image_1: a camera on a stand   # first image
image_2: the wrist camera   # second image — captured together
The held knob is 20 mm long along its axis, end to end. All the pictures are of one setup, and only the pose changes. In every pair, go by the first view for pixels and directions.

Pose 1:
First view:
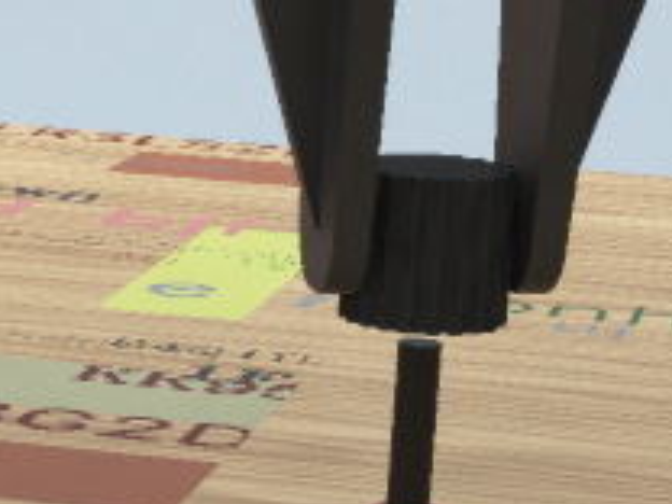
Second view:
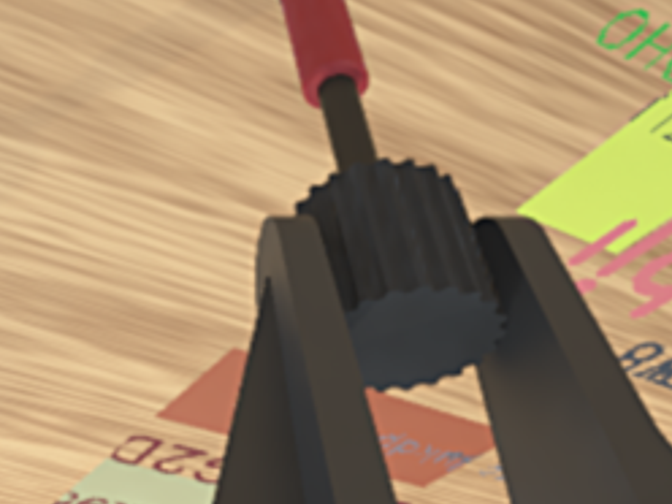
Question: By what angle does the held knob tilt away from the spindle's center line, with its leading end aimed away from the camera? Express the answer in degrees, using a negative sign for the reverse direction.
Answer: 0
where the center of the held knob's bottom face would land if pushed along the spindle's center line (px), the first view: (420, 342)
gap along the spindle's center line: 3.1 mm

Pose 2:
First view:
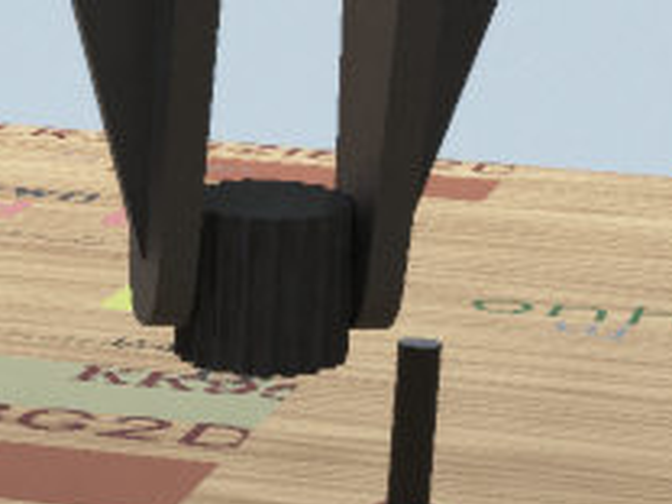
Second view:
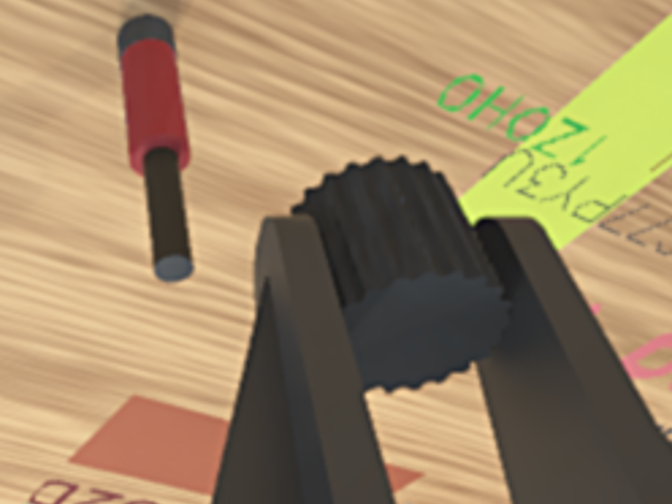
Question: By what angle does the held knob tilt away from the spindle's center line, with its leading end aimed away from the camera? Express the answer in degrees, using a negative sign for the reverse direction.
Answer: 4
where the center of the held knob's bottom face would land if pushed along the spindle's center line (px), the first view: (259, 360)
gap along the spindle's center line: 0.9 mm
